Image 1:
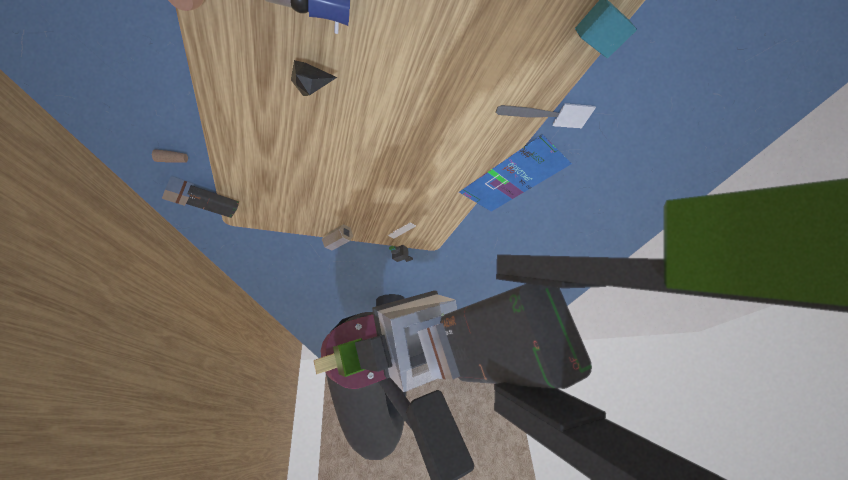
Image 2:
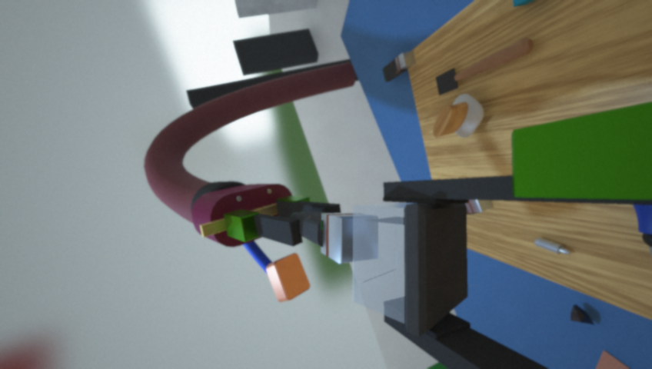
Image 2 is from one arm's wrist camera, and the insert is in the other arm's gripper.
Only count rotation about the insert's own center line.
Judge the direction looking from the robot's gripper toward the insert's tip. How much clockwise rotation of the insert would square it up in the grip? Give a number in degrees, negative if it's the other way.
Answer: 14

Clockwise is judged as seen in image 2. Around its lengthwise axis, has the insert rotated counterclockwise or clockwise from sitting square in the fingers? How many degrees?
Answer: 14 deg clockwise

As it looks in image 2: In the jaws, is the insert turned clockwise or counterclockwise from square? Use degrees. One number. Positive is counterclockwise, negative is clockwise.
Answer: -14

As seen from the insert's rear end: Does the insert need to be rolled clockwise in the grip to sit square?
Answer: Yes
